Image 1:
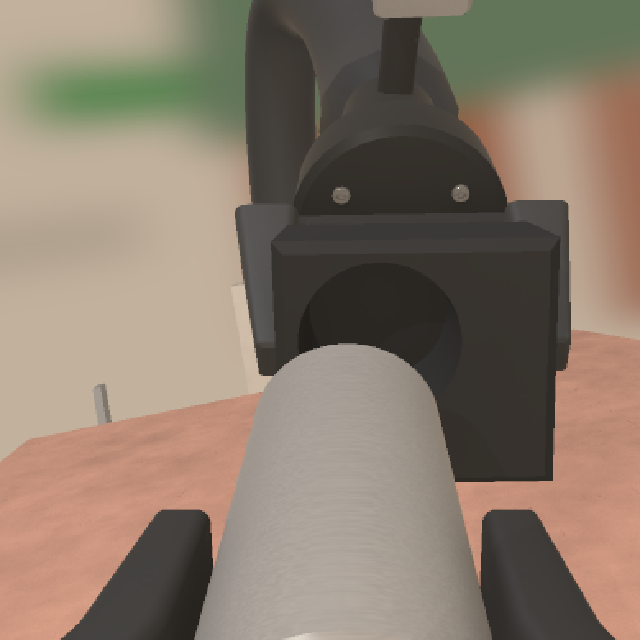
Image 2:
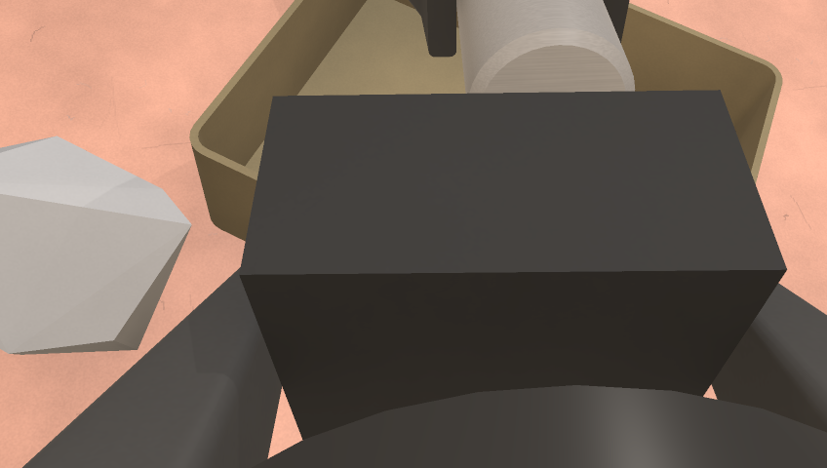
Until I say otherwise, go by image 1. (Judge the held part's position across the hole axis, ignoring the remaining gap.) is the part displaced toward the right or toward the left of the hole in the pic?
toward the left
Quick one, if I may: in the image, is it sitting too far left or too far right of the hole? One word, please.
left
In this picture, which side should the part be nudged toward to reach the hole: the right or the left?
It should be nudged toward the right.
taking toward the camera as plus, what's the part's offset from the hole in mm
-6.4 mm
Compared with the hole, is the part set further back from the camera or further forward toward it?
Further back
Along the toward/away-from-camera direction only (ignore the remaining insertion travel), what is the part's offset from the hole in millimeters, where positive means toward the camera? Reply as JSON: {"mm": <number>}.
{"mm": -6.4}
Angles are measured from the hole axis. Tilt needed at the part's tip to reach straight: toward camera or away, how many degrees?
Away, 8°
